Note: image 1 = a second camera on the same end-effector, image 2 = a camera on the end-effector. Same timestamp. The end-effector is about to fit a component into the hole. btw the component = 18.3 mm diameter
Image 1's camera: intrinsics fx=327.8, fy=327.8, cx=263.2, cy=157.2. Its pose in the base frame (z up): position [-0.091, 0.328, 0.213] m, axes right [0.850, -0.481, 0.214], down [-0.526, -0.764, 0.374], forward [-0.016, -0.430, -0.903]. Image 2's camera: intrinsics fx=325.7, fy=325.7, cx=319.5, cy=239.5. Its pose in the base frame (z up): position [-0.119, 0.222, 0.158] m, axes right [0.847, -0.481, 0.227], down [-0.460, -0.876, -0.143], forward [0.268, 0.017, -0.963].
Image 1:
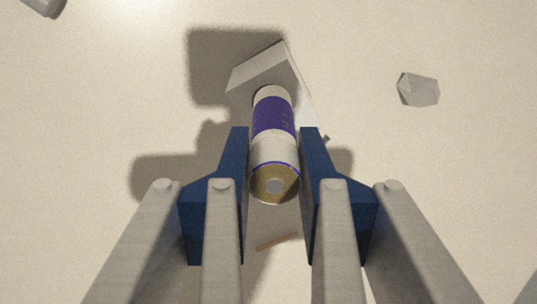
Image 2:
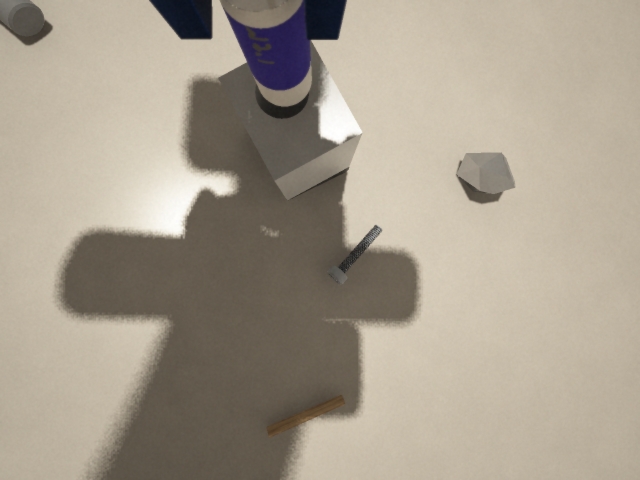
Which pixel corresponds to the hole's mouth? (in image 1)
(269, 102)
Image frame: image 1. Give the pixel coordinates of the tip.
(272, 102)
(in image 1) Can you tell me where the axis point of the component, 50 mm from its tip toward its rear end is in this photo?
(274, 159)
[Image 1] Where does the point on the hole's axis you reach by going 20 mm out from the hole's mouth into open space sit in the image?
(270, 117)
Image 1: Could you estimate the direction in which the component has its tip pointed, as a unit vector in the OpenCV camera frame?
[0.01, -0.55, 0.83]
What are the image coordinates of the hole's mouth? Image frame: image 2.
(282, 92)
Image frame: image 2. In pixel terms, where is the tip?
(284, 79)
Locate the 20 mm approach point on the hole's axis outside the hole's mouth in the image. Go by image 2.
(274, 59)
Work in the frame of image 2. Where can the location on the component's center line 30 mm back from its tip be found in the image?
(271, 23)
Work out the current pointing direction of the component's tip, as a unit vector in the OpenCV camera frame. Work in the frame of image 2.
[0.00, -0.05, 1.00]
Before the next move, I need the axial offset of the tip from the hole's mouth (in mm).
5.2 mm
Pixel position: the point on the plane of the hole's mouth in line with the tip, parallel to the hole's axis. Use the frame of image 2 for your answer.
(286, 86)
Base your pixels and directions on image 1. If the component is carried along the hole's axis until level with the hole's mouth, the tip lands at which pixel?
(272, 98)
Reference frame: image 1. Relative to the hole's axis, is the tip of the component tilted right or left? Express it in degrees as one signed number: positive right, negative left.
0
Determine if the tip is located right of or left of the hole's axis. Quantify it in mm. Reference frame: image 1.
Right, 1.5 mm
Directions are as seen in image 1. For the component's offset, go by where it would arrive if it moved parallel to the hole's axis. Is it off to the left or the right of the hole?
right
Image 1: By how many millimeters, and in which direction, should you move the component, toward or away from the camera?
1.8 mm away from the camera
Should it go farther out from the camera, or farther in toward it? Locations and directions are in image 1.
Farther out from the camera, 1.8 mm.
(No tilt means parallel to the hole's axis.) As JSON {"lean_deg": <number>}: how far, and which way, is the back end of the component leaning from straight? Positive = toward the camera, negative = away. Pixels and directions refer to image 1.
{"lean_deg": -4}
